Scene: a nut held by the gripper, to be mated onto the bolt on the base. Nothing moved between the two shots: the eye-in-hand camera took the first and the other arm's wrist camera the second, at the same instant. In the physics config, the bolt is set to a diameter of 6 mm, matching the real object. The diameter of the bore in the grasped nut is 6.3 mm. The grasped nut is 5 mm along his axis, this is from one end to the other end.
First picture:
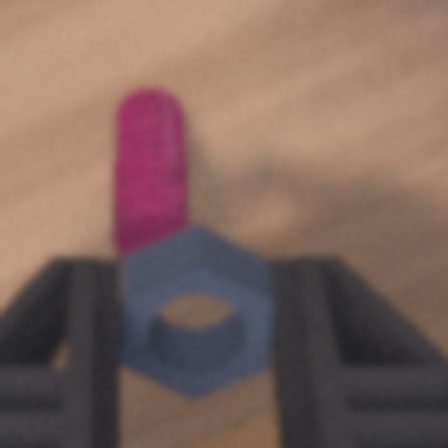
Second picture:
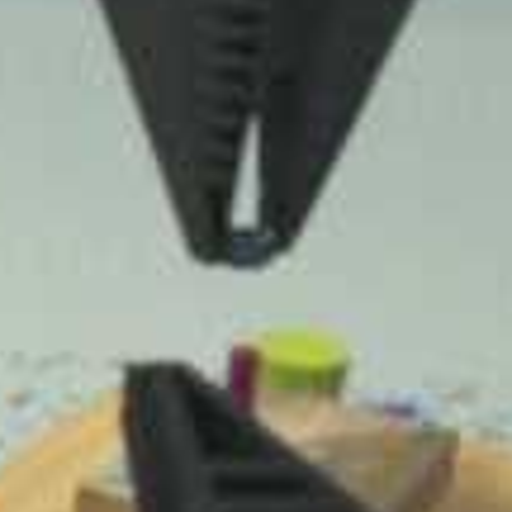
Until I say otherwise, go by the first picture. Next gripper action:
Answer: Move the nut 3.0 mm left and 5.8 mm farther from the camera. Then guide it straight on.
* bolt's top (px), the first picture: [150, 240]
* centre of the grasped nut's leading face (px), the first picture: [194, 288]
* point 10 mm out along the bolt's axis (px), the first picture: [151, 321]
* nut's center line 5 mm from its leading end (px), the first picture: [196, 334]
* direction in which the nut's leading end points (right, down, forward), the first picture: [0.00, -0.51, 0.86]
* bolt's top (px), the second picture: [244, 350]
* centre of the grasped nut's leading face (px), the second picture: [242, 261]
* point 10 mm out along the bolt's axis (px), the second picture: [249, 296]
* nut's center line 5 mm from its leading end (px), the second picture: [245, 234]
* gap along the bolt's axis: 14.1 mm
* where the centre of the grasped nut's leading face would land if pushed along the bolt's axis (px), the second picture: [236, 336]
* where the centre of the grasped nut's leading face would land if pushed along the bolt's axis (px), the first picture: [189, 173]
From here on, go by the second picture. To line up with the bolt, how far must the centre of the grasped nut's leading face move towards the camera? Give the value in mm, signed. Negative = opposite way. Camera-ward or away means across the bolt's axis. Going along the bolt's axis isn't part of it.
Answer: 6.3
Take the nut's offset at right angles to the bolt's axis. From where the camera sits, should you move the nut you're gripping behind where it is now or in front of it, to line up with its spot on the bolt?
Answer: In front
